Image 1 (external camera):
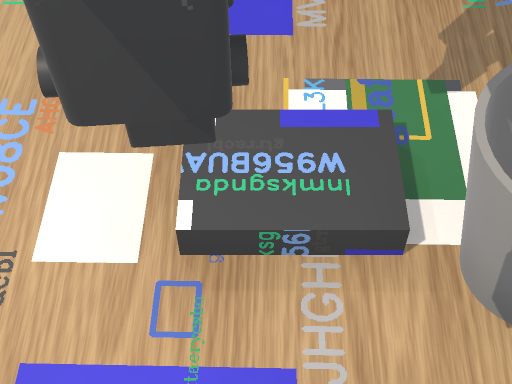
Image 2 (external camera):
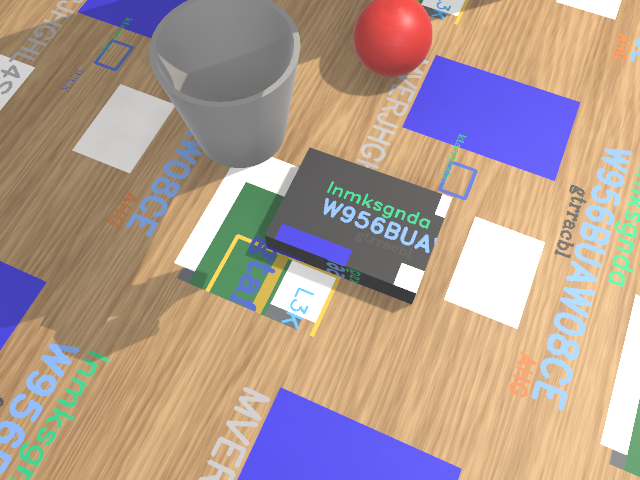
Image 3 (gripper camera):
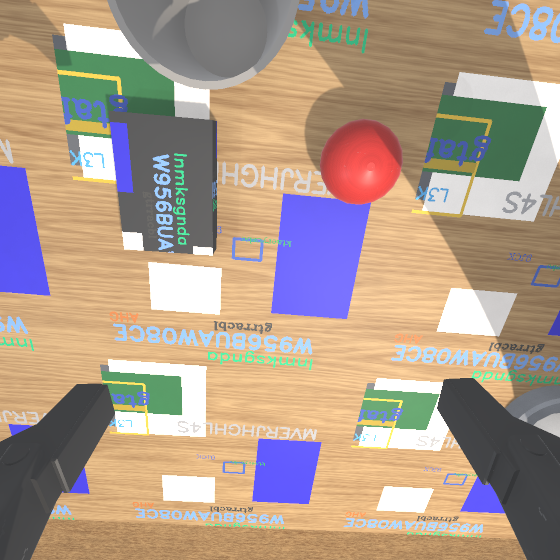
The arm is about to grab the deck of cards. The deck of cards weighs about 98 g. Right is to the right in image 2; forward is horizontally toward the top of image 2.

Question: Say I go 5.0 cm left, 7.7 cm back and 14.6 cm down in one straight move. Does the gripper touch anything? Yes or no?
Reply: No
